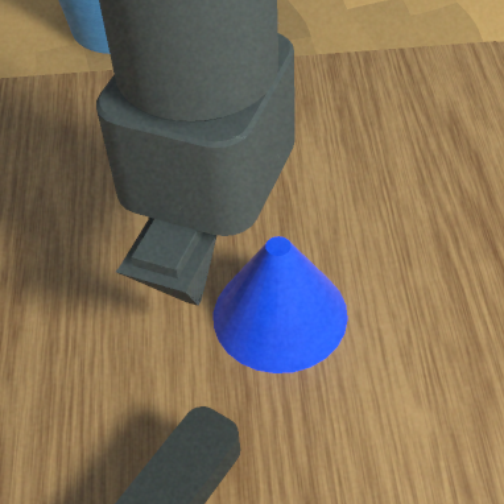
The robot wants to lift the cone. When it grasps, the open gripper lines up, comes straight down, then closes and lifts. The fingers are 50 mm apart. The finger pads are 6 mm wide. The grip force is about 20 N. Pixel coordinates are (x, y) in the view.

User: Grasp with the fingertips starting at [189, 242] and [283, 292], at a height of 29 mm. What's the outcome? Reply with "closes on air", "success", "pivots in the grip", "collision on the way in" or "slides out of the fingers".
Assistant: collision on the way in
